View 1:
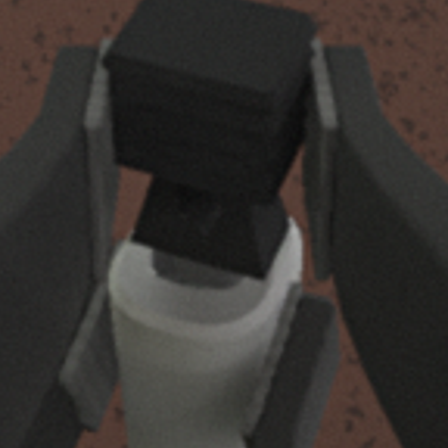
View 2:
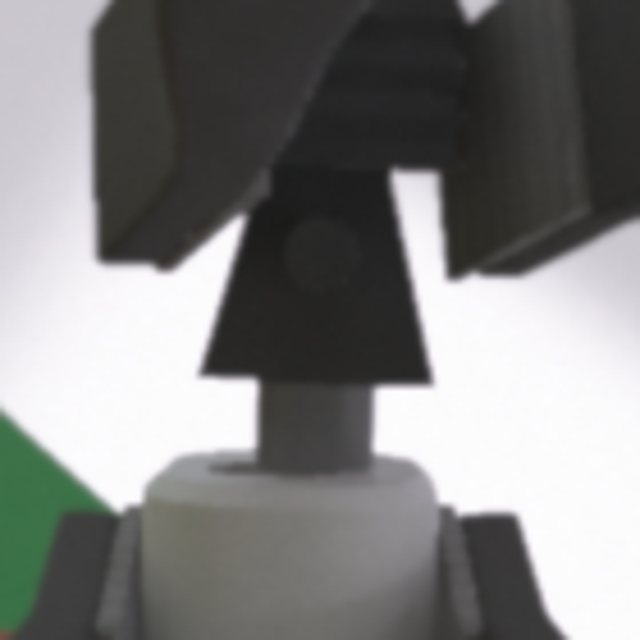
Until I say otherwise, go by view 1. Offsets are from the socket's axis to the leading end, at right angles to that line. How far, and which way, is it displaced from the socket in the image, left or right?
2 mm right
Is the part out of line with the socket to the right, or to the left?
right
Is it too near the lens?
Yes
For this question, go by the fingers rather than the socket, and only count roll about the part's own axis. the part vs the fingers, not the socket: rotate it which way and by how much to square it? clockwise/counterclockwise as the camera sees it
counterclockwise, 21°
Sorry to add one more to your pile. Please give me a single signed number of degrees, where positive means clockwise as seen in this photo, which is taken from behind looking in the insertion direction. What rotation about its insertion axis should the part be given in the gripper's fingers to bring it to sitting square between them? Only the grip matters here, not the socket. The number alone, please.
-21
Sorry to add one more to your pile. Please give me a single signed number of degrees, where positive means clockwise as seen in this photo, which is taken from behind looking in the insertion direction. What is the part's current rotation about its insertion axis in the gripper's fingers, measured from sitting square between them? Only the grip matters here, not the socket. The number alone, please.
21
